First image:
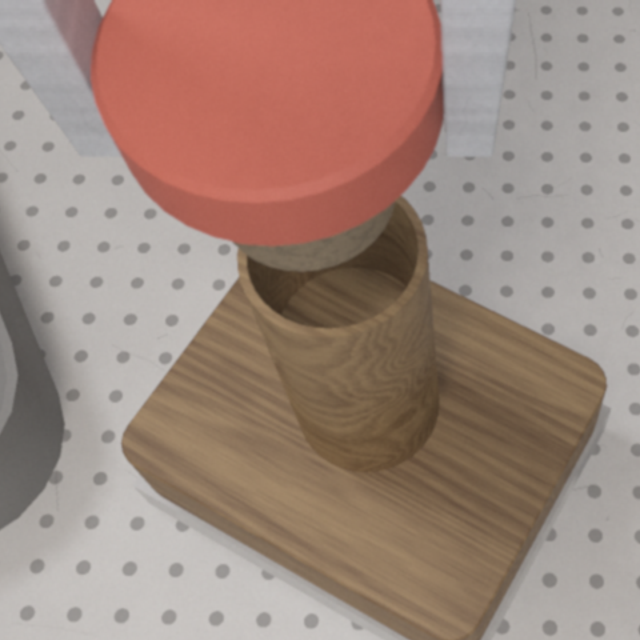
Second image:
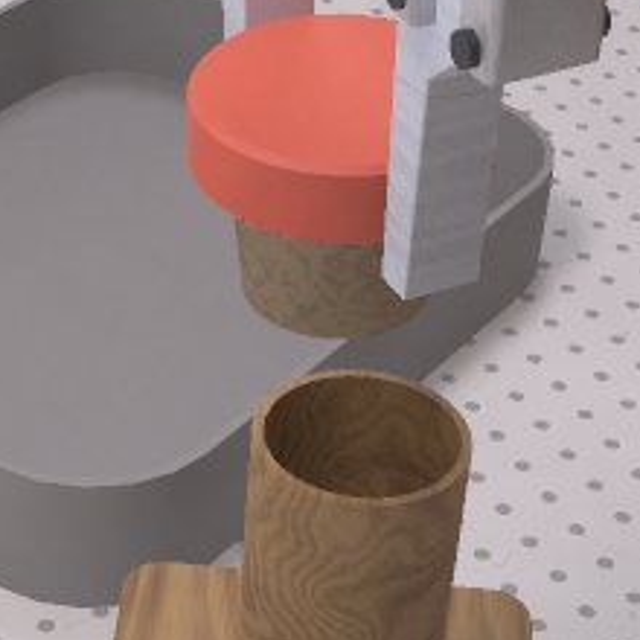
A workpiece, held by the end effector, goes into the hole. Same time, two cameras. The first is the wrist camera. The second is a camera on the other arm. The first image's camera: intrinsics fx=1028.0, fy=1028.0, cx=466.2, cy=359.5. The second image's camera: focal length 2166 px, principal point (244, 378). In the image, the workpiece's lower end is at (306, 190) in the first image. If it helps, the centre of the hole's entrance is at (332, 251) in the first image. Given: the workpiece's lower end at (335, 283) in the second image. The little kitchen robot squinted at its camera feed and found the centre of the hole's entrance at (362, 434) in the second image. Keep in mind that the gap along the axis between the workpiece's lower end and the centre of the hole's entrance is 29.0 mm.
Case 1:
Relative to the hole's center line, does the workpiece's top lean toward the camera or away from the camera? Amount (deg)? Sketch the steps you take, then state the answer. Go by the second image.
Bottom at (335, 283)
30 mm back along its center line: (343, 97)
If it were straight, that would be at (353, 94)
The difference has a component of 3.4 px toward the camera
At about 3.67 px/mm, that's 3.4 / 3.67 = 0.9 mm
Its top leans asin(0.9 / 30) = 2° that way, so its bottom points away from the camera
Answer: toward, 2 degrees
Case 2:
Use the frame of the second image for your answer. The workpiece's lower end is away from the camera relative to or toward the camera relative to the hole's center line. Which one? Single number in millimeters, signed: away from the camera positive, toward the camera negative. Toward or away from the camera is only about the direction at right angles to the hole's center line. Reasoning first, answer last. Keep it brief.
The second image: bottom at (335, 283), hole at (362, 434)
The first image: bottom at (306, 190), hole at (332, 251)
Let g be the gap along the axis, d the offset away from the second image's camera, and s the offset to the right in the second image
s ≈ -6.1 mm
In the second image it looks 20.6 mm out along the axis: 0.79 g + 0.61 d + 0.01 s = 20.6
In the first image it looks -1.7 mm across the axis (right is positive): -0.7 d + 0.72 s = -1.7
Solving: g = 29.1 mm, d = -3.8 mm
Answer: -3.8
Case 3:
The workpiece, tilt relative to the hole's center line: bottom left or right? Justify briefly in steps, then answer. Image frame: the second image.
Bottom at (335, 283)
30 mm back along its center line: (343, 97)
If it were straight, that would be at (353, 94)
The difference has a component of 9.6 px left
At about 7.6 px/mm, that's 9.6 / 7.6 = 1.3 mm
Its top leans asin(1.3 / 30) = 2° that way, so its bottom points right
Answer: right
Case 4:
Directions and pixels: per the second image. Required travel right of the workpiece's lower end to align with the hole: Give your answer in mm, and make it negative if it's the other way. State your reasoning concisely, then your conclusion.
Bottom at (335, 283), hole at (362, 434)
Gap along the axis ≈ 29.0 mm
Pushed straight in, it lands at (319, 446)
Its miss has a component of 41.2 px left
Scale that way ≈ 6.74 px/mm
Offset = 41.2 / 6.74 = 6.1 mm
Answer: 6.1
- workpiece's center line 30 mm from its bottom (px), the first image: (269, 54)
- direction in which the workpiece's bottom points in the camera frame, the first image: [0.00, 0.38, 0.93]
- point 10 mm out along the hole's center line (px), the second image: (368, 381)
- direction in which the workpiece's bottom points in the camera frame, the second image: [-0.01, 0.79, 0.61]
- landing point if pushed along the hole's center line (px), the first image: (331, 288)
